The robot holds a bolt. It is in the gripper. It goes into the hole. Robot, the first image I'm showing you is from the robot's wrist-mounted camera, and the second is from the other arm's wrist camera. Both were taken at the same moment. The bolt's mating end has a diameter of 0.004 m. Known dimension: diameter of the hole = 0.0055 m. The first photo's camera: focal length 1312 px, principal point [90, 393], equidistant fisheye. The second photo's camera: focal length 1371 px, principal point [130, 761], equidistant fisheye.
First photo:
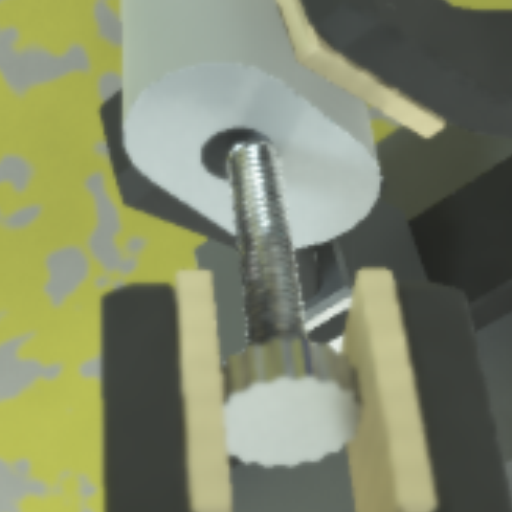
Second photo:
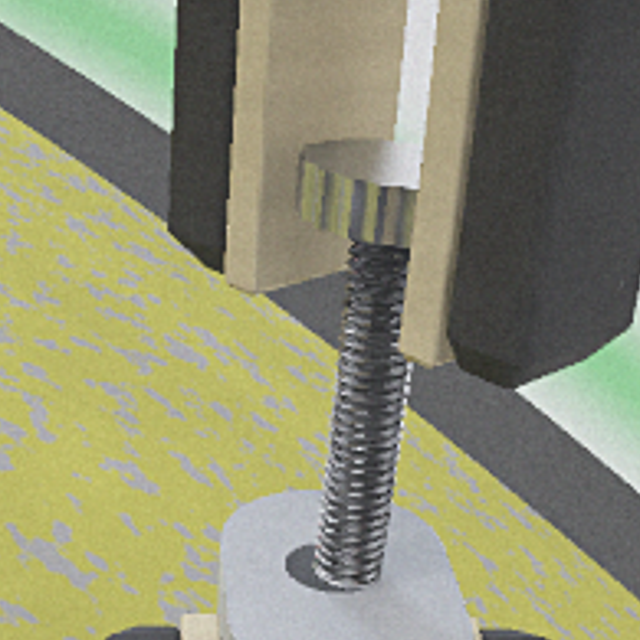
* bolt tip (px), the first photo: [253, 158]
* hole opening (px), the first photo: [237, 154]
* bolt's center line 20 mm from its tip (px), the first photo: [281, 373]
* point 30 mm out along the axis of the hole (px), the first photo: [267, 509]
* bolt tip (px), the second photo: [347, 572]
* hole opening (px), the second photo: [332, 566]
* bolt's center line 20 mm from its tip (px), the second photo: [389, 236]
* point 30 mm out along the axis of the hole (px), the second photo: [375, 41]
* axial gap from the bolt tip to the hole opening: 0.2 mm
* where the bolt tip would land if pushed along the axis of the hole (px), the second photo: [346, 575]
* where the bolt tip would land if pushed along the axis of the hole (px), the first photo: [253, 156]

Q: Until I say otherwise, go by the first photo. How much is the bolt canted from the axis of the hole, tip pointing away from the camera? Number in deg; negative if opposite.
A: 1

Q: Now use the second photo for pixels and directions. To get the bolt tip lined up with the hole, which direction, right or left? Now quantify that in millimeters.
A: left, 0.8 mm
